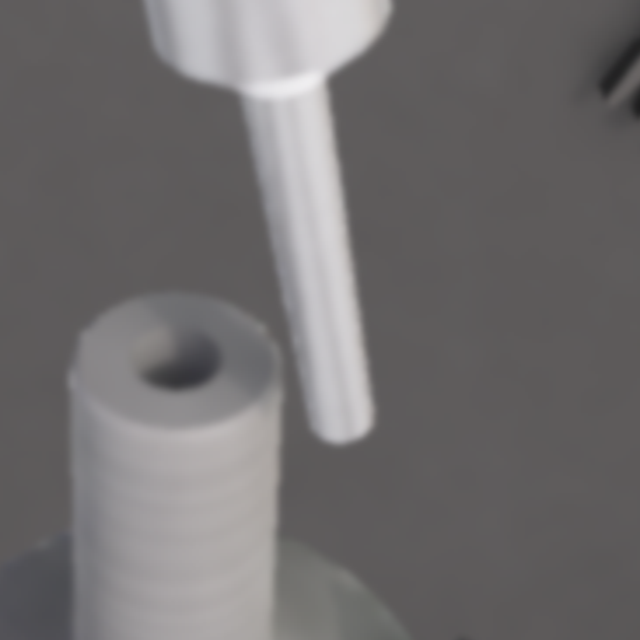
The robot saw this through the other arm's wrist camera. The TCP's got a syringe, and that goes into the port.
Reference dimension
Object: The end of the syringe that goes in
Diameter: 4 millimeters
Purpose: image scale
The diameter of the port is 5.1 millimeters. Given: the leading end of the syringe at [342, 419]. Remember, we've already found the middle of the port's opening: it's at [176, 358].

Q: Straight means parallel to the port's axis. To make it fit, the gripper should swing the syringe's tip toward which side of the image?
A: Left
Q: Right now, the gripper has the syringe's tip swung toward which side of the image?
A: Right
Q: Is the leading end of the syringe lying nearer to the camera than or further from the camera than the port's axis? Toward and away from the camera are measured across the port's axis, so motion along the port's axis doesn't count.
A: nearer
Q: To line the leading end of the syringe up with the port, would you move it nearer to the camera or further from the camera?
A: further
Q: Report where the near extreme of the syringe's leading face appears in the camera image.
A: [342, 441]
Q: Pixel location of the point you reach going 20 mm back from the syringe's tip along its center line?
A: [283, 91]
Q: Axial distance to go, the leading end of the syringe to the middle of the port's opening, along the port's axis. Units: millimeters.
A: 1.8 mm
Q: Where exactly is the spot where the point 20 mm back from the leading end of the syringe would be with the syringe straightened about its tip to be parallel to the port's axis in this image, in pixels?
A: [362, 89]
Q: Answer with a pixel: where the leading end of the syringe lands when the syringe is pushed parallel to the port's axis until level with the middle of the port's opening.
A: [340, 446]
